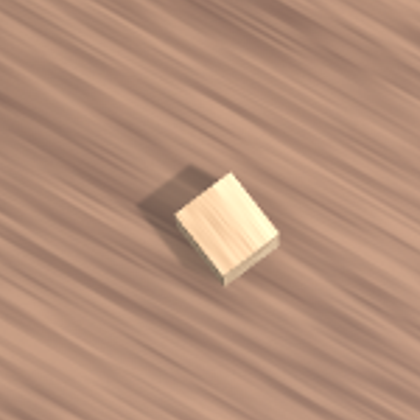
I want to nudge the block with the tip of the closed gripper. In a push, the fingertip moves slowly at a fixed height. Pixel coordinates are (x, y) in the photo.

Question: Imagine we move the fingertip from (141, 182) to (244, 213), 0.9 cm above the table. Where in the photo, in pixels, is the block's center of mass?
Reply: (227, 230)

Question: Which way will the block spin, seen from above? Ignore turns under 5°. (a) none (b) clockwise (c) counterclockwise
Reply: b
